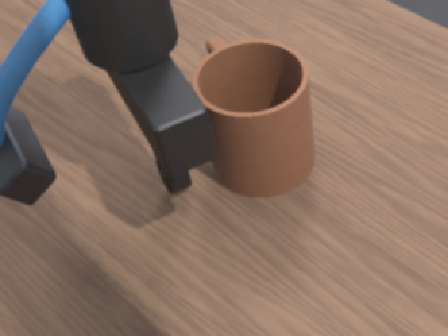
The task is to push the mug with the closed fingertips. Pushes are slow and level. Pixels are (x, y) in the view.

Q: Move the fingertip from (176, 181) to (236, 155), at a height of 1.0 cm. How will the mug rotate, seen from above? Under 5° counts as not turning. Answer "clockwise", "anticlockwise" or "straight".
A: straight
